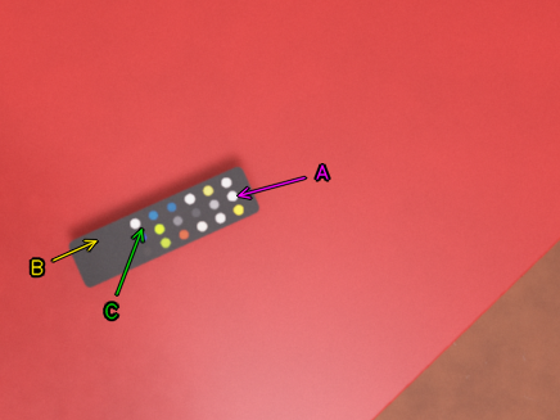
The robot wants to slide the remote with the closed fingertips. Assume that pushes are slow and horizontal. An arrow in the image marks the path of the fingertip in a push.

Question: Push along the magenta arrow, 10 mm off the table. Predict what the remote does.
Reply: It slides along with almost no turn.
